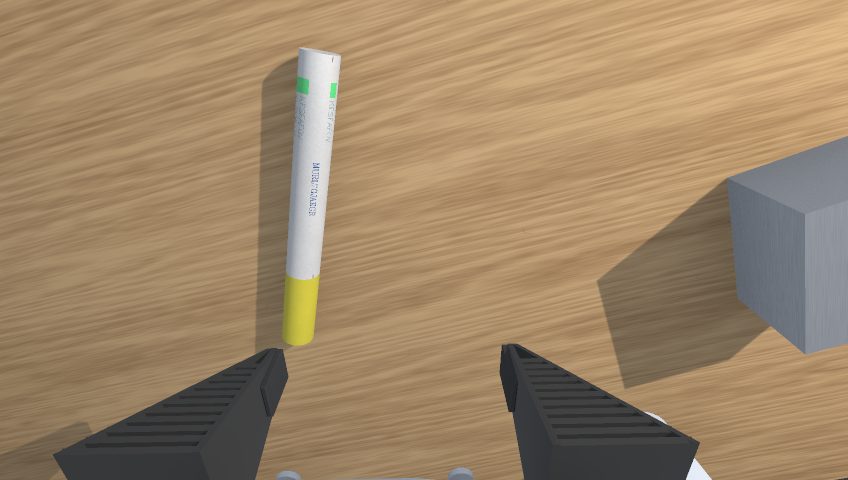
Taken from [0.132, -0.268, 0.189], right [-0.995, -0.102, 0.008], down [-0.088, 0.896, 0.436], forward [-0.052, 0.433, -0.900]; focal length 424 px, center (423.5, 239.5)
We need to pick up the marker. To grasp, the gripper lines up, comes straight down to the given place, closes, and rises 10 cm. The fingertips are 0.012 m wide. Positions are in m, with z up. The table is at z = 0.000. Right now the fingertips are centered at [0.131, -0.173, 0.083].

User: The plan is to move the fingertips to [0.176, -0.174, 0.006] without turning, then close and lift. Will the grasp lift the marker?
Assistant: Yes.

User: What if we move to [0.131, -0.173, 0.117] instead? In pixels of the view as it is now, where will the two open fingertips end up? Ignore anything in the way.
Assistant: [247, 456] and [523, 451]

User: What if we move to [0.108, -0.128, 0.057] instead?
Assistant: [361, 405] and [523, 402]

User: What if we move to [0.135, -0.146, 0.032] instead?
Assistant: [311, 330] and [462, 327]

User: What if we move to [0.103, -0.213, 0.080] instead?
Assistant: [382, 257] and [619, 252]

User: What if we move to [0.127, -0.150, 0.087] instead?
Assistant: [297, 424] and [502, 420]

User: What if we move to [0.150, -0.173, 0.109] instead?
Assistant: [186, 427] and [448, 422]
